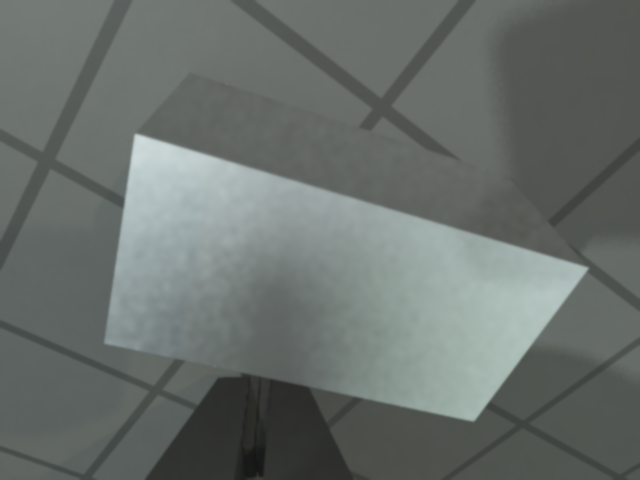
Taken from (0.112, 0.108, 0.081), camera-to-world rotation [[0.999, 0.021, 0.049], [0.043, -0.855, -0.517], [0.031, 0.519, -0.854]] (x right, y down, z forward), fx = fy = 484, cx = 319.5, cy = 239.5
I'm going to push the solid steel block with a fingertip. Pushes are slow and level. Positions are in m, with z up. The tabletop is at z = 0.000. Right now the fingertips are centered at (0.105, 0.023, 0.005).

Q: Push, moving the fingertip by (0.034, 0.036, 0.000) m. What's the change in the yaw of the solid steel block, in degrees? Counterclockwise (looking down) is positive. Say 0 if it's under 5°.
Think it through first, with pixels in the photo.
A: The push goes from (262, 389) to (440, 257).
In the photo, it goes mostly right.
The center of mass is at (332, 248). Projected to the push's height, it's at (329, 218).
The push's line passes below the center of mass.
Pushing right, below the center of mass, turns it counterclockwise.
Answer: 25
